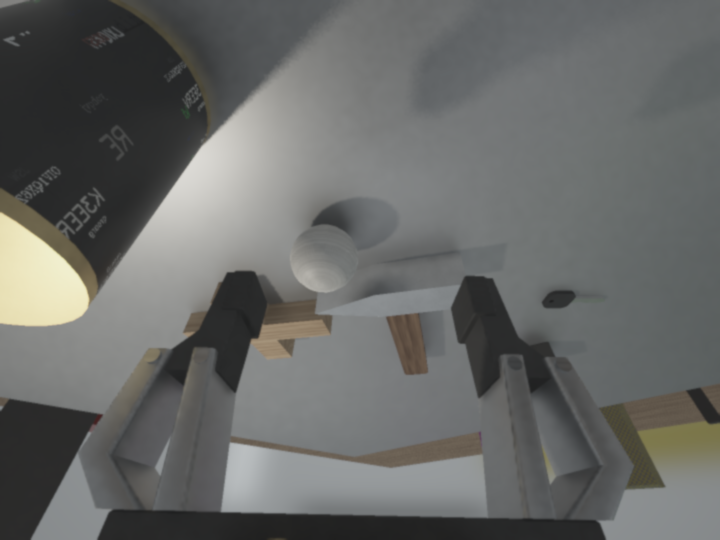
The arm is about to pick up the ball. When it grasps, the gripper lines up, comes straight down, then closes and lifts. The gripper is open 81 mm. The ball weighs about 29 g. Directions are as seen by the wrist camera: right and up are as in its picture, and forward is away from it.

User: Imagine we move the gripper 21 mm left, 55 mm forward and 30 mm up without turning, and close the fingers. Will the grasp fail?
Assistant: Yes.

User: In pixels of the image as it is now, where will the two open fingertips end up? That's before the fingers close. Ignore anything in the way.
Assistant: [256, 231] and [392, 235]
